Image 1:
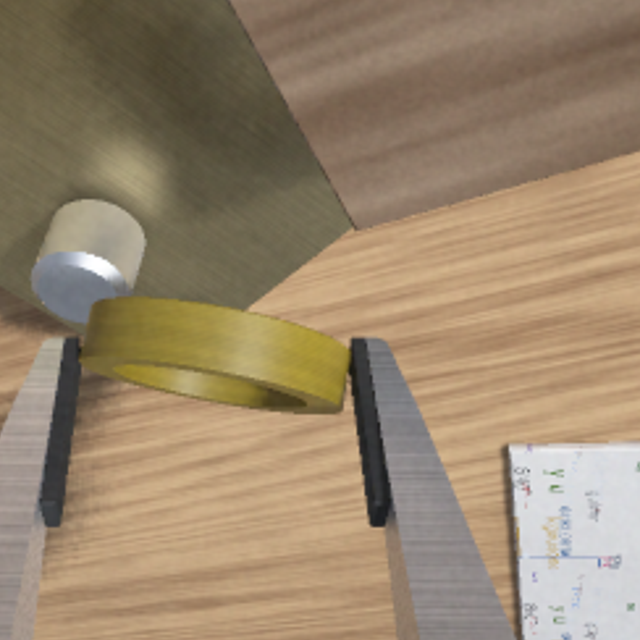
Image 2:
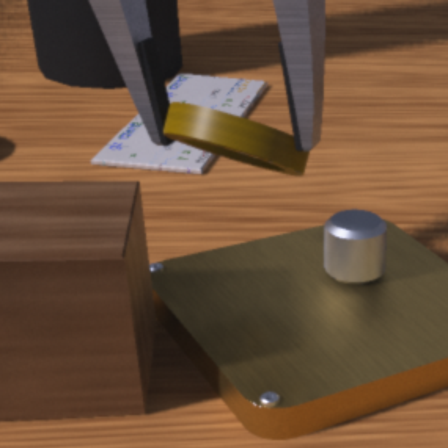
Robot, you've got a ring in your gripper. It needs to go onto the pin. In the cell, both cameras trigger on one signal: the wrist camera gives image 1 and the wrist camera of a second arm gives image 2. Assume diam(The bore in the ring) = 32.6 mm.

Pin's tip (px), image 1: x=77, y=295
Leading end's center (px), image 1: x=220, y=331
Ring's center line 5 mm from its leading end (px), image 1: x=214, y=361
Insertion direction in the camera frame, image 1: [0.14, -0.68, 0.72]
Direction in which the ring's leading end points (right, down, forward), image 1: [0.18, -0.95, 0.26]
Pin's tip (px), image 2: x=356, y=220
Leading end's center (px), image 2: x=234, y=155
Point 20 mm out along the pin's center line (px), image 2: x=356, y=163
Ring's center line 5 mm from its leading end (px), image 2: x=238, y=139
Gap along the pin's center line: 24 mm
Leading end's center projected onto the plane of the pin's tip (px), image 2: x=238, y=225
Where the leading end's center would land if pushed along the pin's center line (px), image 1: x=238, y=236

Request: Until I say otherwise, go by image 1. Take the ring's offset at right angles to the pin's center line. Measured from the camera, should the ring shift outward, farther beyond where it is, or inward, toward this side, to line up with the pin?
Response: Outward

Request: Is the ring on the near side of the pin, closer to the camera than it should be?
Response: Yes

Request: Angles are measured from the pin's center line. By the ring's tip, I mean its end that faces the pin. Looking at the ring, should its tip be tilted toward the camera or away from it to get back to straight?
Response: away

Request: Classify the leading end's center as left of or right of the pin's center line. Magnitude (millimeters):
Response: 27 mm right

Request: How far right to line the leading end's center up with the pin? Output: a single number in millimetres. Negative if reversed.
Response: -27
